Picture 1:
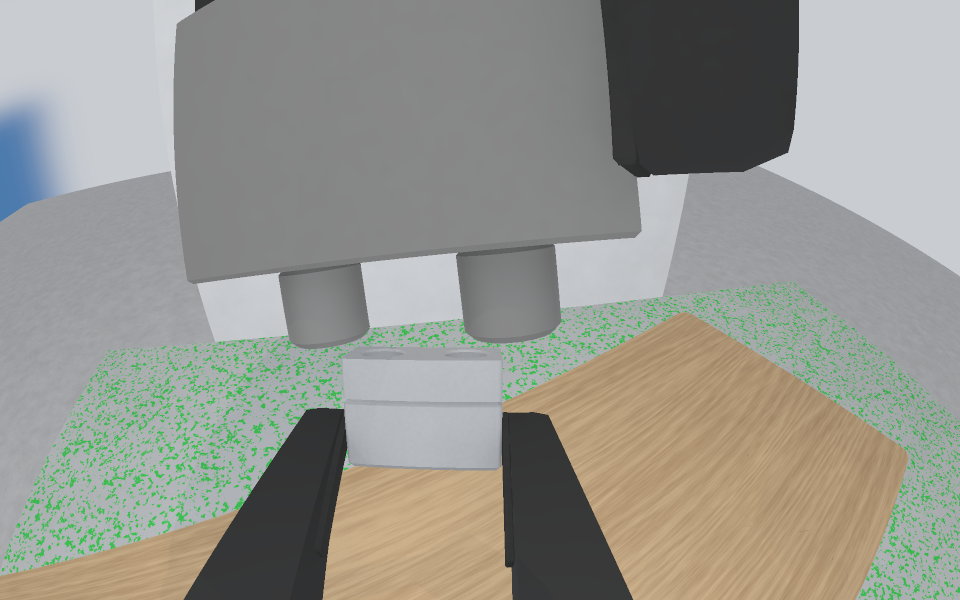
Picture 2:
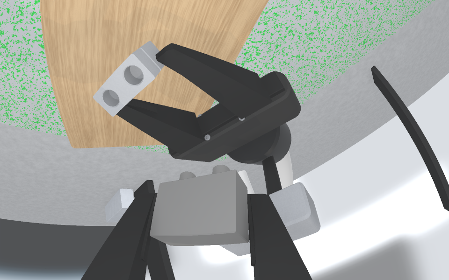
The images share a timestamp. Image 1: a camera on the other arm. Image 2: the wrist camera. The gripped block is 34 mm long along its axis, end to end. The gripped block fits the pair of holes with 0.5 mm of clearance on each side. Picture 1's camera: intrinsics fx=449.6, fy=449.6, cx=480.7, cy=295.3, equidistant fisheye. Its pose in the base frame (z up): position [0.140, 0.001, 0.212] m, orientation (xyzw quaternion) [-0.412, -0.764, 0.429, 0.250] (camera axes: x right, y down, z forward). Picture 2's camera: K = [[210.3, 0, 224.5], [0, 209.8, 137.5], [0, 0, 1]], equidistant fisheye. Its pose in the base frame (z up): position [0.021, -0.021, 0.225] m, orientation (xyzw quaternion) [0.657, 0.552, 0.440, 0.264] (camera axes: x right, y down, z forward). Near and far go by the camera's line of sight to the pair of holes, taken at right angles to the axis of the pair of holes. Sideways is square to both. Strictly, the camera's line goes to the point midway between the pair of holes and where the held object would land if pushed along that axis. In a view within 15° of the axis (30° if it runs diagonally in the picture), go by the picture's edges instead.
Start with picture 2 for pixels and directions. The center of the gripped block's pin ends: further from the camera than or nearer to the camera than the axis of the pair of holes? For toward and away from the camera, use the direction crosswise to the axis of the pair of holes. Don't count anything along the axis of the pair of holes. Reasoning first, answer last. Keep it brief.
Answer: Picture 2: leading end at (204, 172), pair of holes at (120, 87)
Picture 1: leading end at (414, 336), pair of holes at (424, 353)
Let g be the gap along the axis, d the offset away from picture 2's camera, and s the offset to the right in picture 2
s ≈ 50.6 mm
In picture 2 it looks 3.4 mm out along the axis: 0.59 g + 0.73 d - 0.35 s = 3.4
In picture 1 it looks 1.5 mm out along the axis: 0.98 g - 0.06 d - 0.17 s = 1.5
Solving: g = 11.5 mm, d = 19.6 mm
Answer: Further
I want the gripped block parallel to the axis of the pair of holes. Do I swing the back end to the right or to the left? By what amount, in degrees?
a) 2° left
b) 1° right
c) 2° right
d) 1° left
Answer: a
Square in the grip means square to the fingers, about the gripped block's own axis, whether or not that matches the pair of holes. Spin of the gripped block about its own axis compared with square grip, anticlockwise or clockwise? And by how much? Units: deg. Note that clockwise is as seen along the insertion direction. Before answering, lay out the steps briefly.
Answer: Across its leading end, its midline runs from (181, 176) to (228, 167)
Square in the fingers, that would run from (178, 171) to (230, 172)
So it's rolled about 21° anticlockwise
Answer: 21° anticlockwise
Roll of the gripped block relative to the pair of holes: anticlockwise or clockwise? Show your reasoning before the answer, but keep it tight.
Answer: Across its leading end, its midline runs from (181, 176) to (228, 167)
Matched to the pair of holes, that would run from (185, 179) to (225, 163)
So it's rolled about 14° clockwise
Answer: Clockwise
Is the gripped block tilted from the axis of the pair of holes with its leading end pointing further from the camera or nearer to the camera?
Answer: Nearer
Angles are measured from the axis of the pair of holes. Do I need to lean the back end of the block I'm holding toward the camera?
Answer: Yes.
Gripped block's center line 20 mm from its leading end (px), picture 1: (388, 111)
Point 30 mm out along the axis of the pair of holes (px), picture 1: (423, 210)
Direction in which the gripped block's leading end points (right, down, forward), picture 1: [0.11, 0.98, 0.16]
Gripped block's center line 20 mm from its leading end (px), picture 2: (200, 210)
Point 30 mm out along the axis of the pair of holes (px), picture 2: (87, 127)
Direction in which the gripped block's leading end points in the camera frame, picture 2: [0.03, -0.73, 0.68]
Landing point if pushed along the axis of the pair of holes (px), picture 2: (205, 155)
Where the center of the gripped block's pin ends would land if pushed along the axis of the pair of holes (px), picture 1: (418, 458)
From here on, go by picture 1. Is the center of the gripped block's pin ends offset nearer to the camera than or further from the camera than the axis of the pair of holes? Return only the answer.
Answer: Nearer
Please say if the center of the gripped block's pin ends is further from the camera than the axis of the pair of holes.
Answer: No
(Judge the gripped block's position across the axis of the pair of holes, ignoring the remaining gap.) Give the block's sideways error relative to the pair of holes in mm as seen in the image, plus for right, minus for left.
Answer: -1.2 mm
